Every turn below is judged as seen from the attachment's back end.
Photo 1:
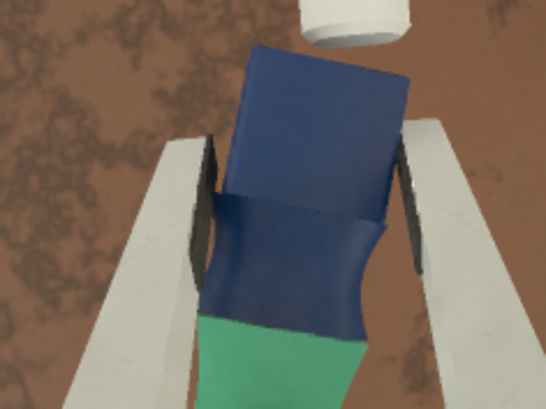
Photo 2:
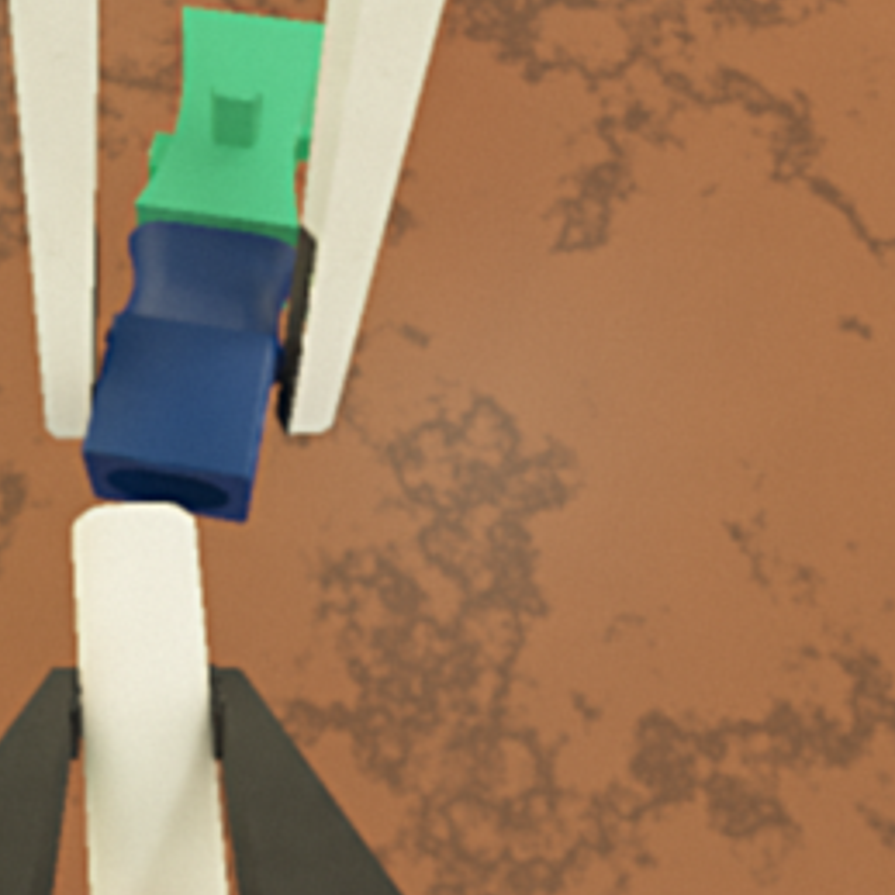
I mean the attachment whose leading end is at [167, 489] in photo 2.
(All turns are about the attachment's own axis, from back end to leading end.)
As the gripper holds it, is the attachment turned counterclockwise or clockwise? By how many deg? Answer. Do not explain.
Clockwise, 9.5 degrees

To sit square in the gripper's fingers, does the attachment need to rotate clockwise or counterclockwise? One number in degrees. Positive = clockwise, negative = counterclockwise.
-9.5
